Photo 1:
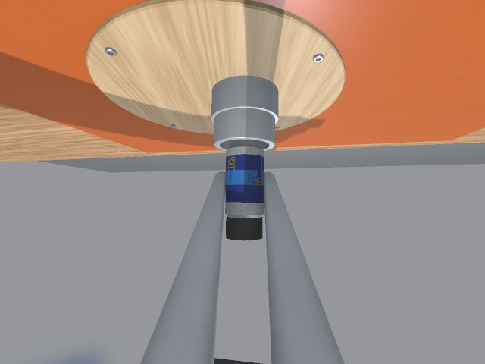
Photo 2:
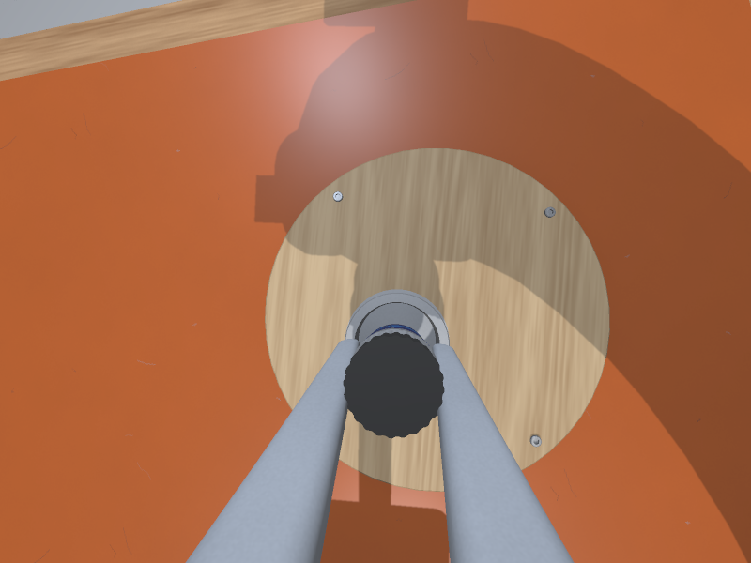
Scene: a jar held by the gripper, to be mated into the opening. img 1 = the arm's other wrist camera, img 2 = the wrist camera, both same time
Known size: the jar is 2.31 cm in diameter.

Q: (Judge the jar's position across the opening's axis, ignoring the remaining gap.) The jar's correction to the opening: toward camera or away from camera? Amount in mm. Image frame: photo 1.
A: Away from camera, 4 mm.
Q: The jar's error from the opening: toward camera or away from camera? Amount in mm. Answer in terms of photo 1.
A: Toward camera, 4 mm.
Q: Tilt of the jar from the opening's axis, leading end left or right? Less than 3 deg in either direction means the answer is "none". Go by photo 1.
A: none
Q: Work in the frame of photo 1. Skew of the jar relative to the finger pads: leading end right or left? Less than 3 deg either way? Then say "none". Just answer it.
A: none
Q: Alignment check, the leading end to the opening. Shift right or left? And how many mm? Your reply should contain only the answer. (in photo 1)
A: 0 mm
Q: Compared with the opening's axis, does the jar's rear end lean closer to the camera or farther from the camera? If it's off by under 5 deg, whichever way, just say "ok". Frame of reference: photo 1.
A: ok
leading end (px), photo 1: (245, 147)
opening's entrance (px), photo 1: (244, 146)
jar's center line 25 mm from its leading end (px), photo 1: (244, 188)
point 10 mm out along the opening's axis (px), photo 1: (244, 161)
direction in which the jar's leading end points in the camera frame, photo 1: [0.01, -1.00, 0.08]
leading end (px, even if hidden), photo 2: (395, 355)
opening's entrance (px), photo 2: (396, 345)
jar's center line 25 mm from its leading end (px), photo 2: (394, 366)
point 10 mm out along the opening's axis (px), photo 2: (396, 347)
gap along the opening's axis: 2 mm
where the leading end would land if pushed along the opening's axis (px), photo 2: (395, 355)
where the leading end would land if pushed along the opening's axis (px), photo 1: (245, 144)
